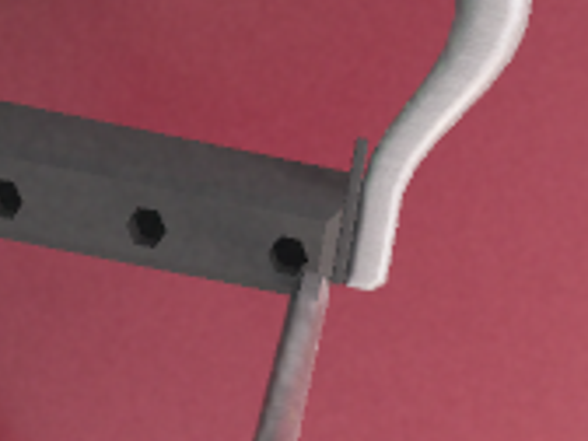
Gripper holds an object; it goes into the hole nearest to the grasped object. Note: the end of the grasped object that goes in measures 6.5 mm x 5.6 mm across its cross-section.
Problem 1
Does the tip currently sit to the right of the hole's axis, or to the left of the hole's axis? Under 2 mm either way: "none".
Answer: right

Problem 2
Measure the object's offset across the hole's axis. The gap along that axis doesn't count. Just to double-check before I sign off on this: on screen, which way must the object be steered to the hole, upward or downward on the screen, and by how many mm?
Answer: Upward, 4.8 mm

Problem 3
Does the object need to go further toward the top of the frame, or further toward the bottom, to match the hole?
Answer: Further toward the top

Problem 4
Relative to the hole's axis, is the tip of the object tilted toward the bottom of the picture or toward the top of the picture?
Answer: up

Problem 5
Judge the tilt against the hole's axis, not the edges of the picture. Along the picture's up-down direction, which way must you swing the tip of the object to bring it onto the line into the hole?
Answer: Downward

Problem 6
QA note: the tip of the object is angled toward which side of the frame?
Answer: Right
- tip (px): [311, 285]
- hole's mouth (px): [287, 256]
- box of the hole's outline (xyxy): [268, 236, 307, 275]

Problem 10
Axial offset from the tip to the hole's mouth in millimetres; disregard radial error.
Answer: Hard to tell when looking along the axis: roughly 0 to 4 mm. A look from the side would settle it.
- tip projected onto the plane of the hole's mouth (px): [312, 284]
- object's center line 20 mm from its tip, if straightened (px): [303, 310]
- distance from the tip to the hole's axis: 6.3 mm
